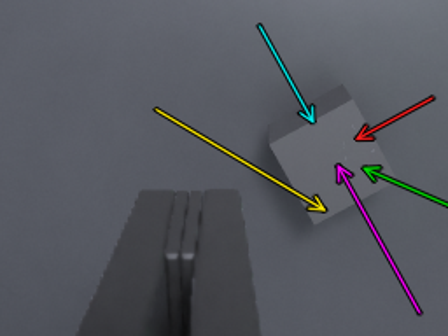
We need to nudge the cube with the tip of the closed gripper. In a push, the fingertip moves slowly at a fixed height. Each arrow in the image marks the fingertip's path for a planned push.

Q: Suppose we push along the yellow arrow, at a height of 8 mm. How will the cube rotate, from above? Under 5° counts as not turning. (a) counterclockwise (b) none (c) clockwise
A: a
